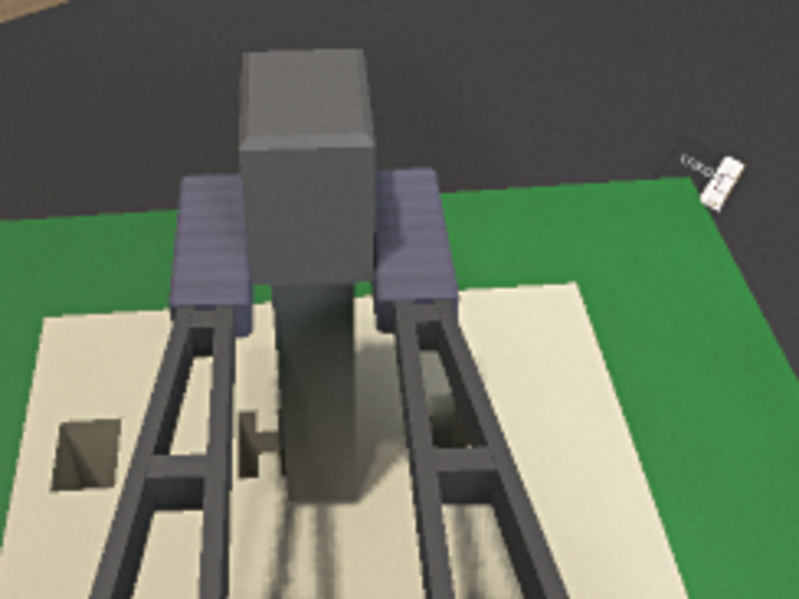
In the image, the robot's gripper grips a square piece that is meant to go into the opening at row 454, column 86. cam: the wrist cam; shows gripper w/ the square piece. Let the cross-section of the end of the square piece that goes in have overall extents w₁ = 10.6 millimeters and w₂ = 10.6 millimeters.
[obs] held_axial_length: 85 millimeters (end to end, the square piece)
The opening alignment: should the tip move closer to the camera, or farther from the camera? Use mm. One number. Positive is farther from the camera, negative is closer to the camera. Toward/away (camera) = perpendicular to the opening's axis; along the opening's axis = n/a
13.4

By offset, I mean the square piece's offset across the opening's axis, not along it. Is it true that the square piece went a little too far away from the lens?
No

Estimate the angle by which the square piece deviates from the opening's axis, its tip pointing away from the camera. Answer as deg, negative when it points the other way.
0

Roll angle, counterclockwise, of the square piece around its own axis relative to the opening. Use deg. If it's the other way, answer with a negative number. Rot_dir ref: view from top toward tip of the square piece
-2

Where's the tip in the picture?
(320, 462)

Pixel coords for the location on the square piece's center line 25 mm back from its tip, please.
(316, 378)

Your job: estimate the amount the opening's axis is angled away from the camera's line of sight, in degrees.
28

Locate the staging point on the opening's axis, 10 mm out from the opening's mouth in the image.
(77, 423)

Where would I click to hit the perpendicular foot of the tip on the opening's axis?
(84, 444)

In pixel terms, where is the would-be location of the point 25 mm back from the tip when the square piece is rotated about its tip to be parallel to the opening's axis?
(316, 378)

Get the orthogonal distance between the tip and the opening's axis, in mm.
39.8
